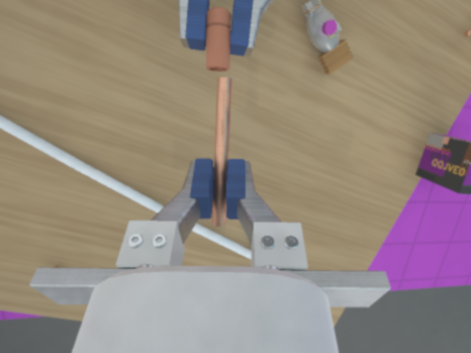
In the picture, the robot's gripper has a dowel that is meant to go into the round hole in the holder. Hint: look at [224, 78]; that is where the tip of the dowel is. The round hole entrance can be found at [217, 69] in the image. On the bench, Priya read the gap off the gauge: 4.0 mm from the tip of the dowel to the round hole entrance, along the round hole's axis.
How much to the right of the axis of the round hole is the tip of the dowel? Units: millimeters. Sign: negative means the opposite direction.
+3.1
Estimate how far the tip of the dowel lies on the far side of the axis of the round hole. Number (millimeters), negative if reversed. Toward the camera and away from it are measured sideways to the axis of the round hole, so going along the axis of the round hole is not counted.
-1.4
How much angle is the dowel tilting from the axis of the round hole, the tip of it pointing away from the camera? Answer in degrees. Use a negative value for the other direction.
-1
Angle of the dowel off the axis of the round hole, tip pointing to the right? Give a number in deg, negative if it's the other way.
+1
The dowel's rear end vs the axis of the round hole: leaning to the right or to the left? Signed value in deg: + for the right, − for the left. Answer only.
-1
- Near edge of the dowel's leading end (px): [224, 77]
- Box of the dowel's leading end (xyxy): [217, 77, 232, 79]
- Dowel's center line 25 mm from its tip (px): [222, 136]
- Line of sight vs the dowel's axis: 81 degrees
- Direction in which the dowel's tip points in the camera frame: [0.05, -0.99, -0.15]
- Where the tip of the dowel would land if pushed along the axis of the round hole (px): [224, 68]
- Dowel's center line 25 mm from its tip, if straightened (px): [223, 136]
